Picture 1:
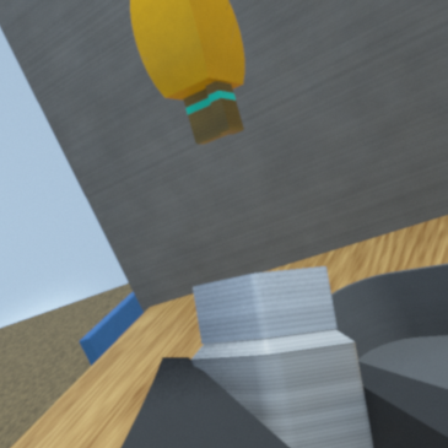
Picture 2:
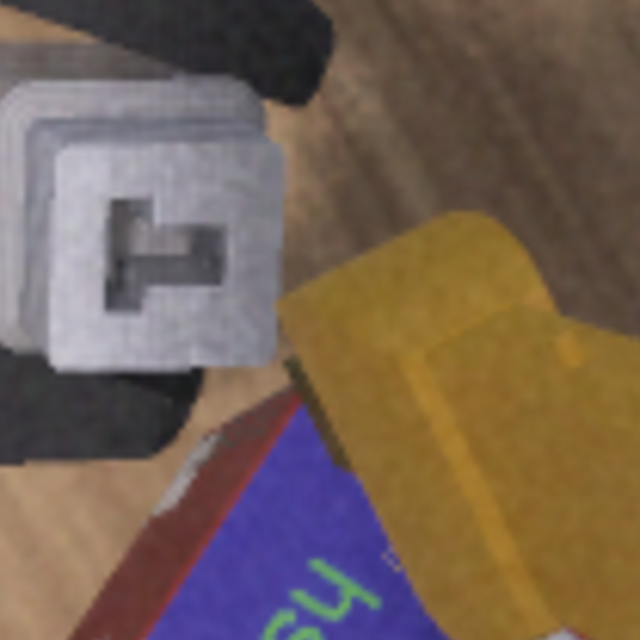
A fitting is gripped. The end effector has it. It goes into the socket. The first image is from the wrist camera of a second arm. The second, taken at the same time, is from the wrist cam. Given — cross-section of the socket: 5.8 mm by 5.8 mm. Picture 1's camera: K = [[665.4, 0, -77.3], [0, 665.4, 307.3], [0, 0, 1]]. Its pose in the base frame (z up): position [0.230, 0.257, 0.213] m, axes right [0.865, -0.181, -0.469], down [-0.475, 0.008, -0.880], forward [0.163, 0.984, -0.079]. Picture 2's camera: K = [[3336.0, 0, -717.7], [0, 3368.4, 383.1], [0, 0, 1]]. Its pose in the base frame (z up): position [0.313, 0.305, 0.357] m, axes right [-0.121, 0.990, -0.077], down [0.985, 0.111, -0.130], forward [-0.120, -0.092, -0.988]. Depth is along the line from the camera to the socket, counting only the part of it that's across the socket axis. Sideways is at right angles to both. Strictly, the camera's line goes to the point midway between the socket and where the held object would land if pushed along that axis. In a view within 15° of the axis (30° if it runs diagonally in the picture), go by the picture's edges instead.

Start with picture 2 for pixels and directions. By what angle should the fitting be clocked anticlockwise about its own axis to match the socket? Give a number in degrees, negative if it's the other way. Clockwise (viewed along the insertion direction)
-27
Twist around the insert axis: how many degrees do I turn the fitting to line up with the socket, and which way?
27°, clockwise
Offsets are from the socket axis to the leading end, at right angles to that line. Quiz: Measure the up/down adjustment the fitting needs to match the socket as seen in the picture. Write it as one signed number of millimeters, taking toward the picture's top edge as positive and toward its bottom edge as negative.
+1.1 mm
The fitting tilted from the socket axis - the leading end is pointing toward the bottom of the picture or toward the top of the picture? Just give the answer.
down
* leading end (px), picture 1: x=218, y=137
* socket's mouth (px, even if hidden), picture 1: x=256, y=276
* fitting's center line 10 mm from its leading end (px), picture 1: x=198, y=67
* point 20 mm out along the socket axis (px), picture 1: x=231, y=124
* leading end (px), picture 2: x=359, y=384
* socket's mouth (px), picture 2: x=166, y=257
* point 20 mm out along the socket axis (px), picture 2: x=272, y=360
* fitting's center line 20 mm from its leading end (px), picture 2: x=513, y=451
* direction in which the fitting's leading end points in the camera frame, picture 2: [0.03, -0.12, 0.99]
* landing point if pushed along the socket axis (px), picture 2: x=244, y=279
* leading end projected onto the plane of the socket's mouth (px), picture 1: x=241, y=280
